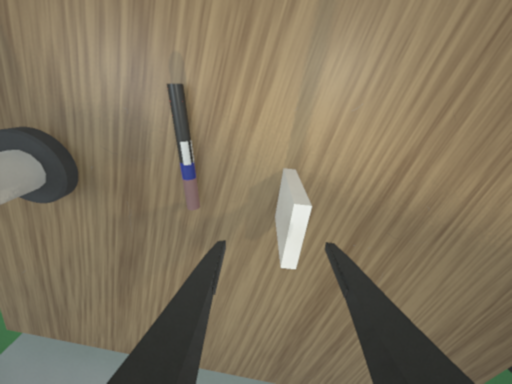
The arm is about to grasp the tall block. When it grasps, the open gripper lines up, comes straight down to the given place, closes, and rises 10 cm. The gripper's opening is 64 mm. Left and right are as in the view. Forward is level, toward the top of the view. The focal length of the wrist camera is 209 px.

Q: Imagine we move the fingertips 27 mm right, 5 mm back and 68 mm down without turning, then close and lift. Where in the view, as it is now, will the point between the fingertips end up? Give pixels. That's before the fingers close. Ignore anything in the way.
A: (299, 202)

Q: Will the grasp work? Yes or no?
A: Yes

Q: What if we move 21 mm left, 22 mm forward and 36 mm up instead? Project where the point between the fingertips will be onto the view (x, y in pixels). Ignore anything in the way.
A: (235, 256)

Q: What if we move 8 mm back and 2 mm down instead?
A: (274, 251)

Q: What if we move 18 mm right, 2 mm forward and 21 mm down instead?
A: (298, 223)

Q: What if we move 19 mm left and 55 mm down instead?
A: (250, 203)

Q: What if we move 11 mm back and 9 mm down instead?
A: (273, 248)

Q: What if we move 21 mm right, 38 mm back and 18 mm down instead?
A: (297, 268)

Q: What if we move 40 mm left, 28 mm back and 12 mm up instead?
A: (213, 288)
